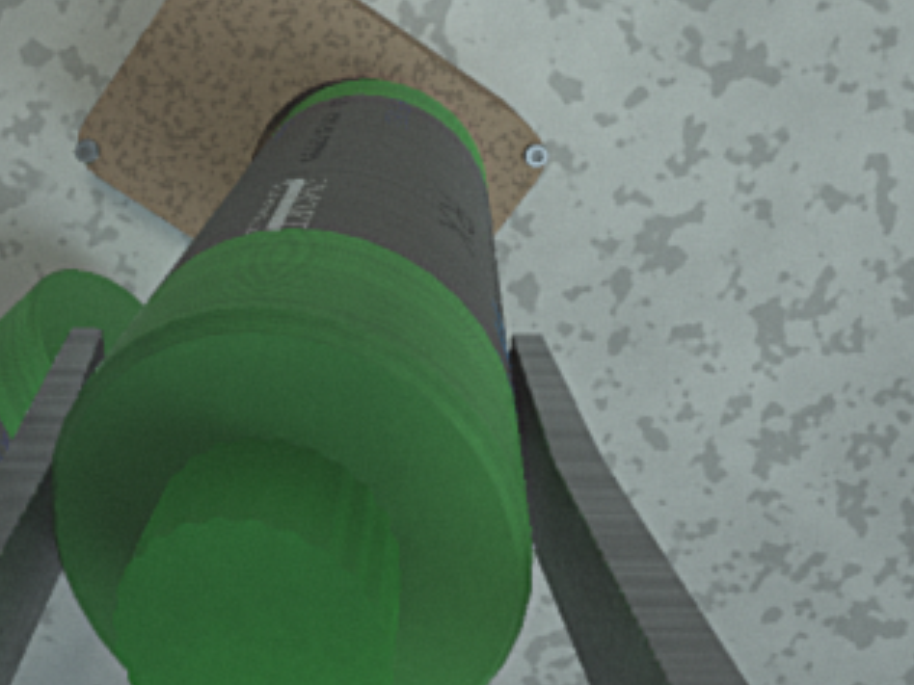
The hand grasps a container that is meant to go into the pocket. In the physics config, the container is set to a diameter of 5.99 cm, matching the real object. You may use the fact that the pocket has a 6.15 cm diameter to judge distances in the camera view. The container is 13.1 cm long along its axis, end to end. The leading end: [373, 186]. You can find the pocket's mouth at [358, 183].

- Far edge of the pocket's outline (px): [376, 284]
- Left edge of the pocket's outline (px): [250, 202]
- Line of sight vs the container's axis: 22 deg
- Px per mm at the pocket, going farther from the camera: 3.4
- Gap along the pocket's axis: 8 mm
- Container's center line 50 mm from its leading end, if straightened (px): [391, 276]
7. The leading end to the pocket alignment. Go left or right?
Left
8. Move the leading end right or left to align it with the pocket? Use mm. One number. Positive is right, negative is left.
-4
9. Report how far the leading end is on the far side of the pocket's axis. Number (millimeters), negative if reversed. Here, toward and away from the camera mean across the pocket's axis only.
-2
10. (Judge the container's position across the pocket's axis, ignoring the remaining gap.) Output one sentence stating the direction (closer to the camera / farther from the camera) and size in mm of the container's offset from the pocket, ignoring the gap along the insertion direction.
The container is 2 mm closer to the camera.
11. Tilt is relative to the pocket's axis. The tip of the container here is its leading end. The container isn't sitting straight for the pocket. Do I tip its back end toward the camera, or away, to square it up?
Away
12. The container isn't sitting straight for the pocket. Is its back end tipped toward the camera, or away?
Toward
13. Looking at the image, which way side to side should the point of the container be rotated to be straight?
Left
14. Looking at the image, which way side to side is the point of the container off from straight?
Right
